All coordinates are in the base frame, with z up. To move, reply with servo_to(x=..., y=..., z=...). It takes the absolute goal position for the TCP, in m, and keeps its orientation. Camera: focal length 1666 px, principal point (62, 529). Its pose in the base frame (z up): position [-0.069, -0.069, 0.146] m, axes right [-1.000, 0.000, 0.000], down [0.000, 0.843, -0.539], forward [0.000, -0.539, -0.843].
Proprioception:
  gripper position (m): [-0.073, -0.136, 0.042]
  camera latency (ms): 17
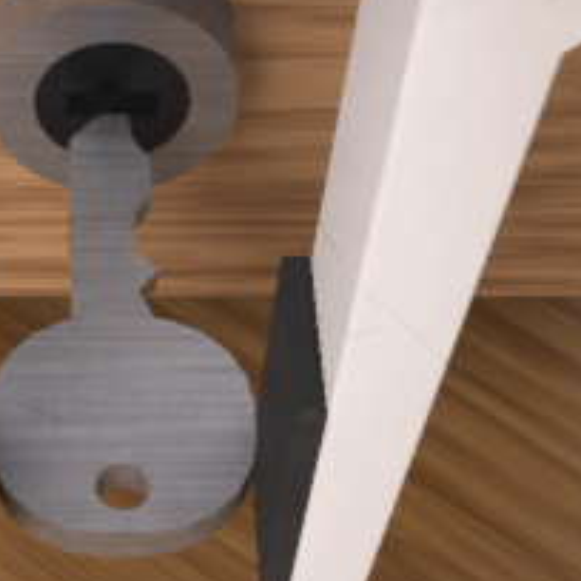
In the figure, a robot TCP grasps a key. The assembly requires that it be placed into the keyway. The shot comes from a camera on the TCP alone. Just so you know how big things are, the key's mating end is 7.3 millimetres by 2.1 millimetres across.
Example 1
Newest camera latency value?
17 ms

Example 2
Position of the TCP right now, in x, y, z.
[-0.073, -0.136, 0.042]

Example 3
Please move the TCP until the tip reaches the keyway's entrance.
servo_to(x=-0.073, y=-0.138, z=0.042)

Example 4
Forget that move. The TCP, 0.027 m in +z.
servo_to(x=-0.073, y=-0.136, z=0.069)
